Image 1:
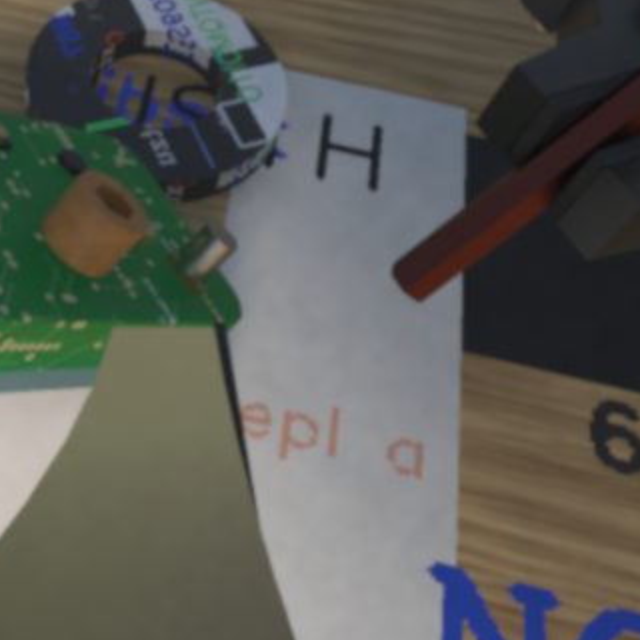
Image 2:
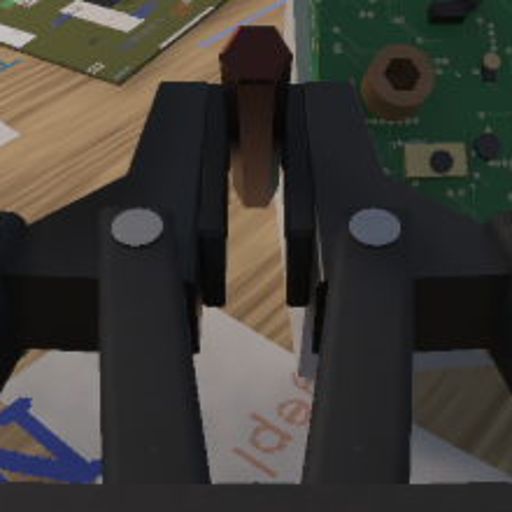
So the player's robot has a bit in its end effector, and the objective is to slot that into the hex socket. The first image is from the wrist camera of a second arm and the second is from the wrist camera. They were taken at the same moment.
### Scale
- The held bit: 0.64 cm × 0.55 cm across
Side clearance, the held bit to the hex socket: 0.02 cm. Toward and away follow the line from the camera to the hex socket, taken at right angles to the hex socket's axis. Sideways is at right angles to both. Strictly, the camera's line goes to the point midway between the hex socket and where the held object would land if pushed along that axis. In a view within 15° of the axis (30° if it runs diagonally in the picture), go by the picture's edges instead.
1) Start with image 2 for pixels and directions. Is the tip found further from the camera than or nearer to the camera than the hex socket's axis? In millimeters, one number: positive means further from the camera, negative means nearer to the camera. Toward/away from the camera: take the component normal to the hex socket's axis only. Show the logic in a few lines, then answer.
Image 2: tip at (255, 189), hex socket at (402, 74)
Image 1: tip at (404, 284), hex socket at (115, 201)
Let g be the gap along the axis, d the offset away from image 2's camera, and s the offset to the right in image 2
s ≈ -11.8 mm
In image 2 it looks -24.8 mm out along the axis: 0.41 g + 0.91 d + 0.09 s = -24.8
In image 1 it looks 17.1 mm out along the axis: 0.92 g - 0.2 d + 0.35 s = 17.1
Solving: g = 15.9 mm, d = -33.2 mm
So: -33.2
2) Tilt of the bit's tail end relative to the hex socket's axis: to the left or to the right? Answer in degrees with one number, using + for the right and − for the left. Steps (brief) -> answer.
Tip at (255, 189)
50 mm back along its center line: (255, 64)
If it were straight, that would be at (294, 62)
The difference has a component of 32.5 px to the left
At about 11.4 px/mm, that's 32.5 / 11.4 = 2.9 mm
Its tail end leans asin(2.9 / 50) = 3° that way, so its tip points to the right
So: -3
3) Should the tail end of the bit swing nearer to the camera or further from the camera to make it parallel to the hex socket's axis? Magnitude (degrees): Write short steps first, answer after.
Tip at (255, 189)
50 mm back along its center line: (255, 64)
If it were straight, that would be at (294, 62)
The difference has a component of 18.5 px nearer to the camera
At about 10.7 px/mm, that's 18.5 / 10.7 = 1.7 mm
Its tail end leans asin(1.7 / 50) = 2° that way, so its tip points further from the camera
So: further, 2 degrees
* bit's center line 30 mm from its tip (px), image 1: (602, 131)
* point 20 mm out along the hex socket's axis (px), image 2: (431, 28)
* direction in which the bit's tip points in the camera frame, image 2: [0.00, 0.37, 0.93]
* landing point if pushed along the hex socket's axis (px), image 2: (249, 211)
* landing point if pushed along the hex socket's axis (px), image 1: (318, 361)
